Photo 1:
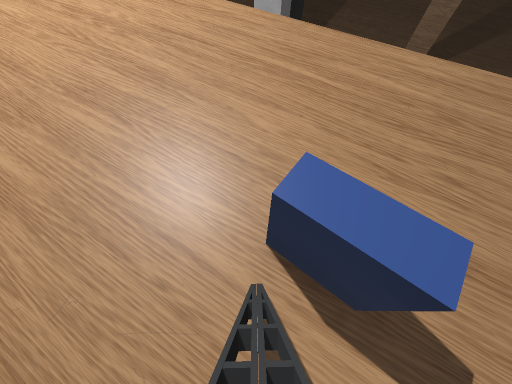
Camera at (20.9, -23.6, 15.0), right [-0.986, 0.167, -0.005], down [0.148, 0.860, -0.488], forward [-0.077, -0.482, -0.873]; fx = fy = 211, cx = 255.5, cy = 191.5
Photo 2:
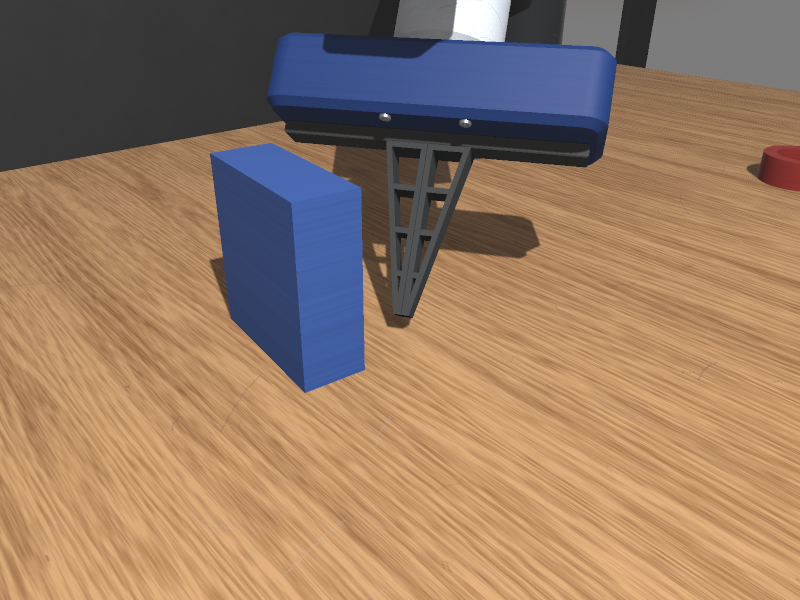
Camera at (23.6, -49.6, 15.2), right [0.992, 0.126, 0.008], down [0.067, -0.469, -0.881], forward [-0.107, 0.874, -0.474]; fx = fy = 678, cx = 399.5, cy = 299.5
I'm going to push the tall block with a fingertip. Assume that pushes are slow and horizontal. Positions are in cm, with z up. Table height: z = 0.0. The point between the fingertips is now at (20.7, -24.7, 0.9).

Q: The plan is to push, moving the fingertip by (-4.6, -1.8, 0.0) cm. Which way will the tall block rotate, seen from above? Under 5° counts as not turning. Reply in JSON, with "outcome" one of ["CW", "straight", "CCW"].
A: {"outcome": "CW"}

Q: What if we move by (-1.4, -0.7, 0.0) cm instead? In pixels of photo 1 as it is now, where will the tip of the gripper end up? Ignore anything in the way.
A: (277, 274)

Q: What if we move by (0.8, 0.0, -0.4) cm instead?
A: (244, 293)

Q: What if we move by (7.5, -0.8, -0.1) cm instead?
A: (132, 299)

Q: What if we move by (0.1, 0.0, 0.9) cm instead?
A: (255, 289)
